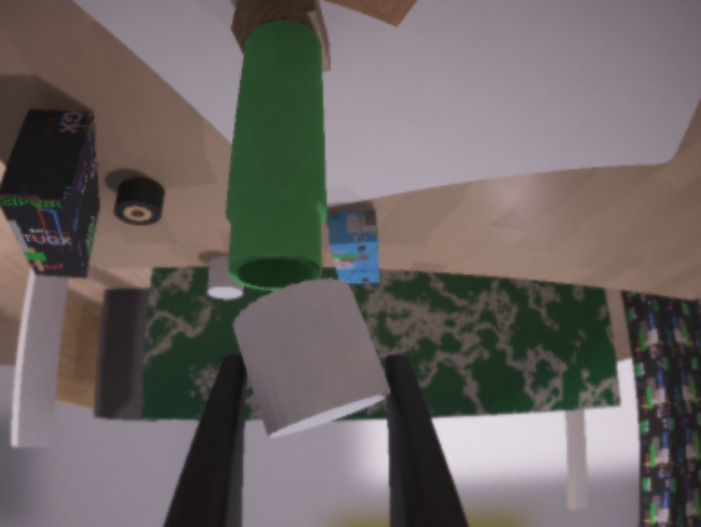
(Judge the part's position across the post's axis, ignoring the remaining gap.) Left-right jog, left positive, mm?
5 mm

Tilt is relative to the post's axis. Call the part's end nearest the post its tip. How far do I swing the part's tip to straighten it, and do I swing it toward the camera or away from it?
4°, toward the camera

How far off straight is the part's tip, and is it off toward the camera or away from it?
4°, away from the camera

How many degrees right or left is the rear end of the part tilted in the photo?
18° right.

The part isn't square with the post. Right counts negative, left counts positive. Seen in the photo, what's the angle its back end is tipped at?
-18°
